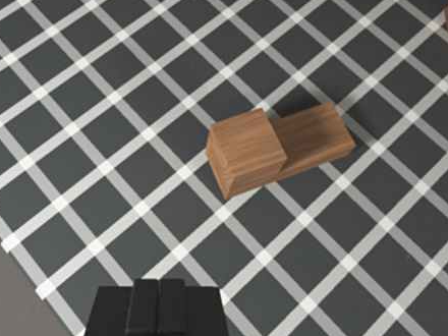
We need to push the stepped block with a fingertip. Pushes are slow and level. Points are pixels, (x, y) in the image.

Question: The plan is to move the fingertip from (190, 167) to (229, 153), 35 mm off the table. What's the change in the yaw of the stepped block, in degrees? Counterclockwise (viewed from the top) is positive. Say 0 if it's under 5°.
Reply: 0
